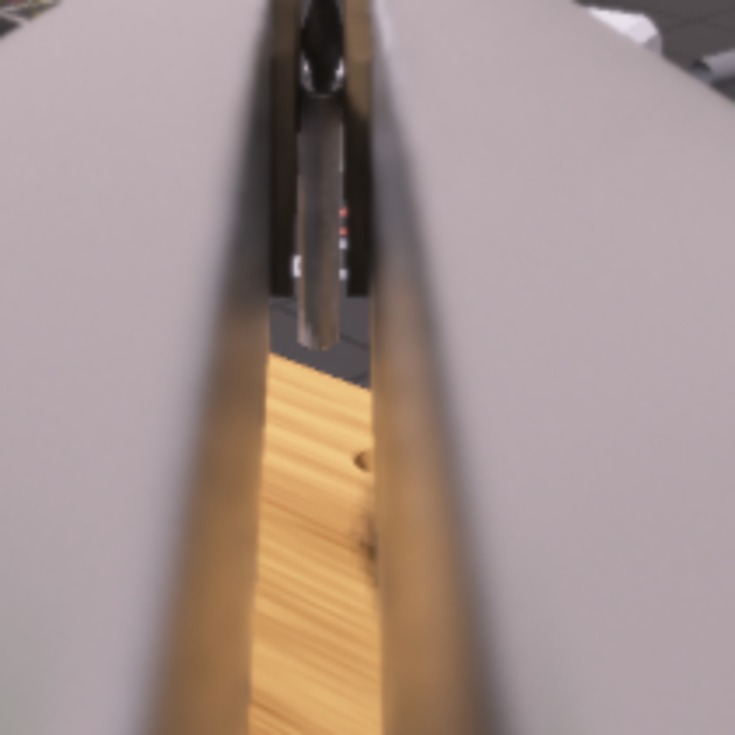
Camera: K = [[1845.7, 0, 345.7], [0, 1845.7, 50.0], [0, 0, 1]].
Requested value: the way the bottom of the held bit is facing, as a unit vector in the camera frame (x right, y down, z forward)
[-0.01, 0.91, 0.41]

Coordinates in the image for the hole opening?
(381, 458)

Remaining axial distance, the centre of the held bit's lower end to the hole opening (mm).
10.9 mm

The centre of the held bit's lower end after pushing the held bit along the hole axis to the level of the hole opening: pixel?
(317, 458)

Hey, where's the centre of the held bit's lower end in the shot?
(319, 341)

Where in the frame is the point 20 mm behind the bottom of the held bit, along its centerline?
(321, 125)

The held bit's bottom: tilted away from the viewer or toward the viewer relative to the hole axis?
away

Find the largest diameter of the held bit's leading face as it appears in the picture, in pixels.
41

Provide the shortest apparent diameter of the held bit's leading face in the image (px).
22
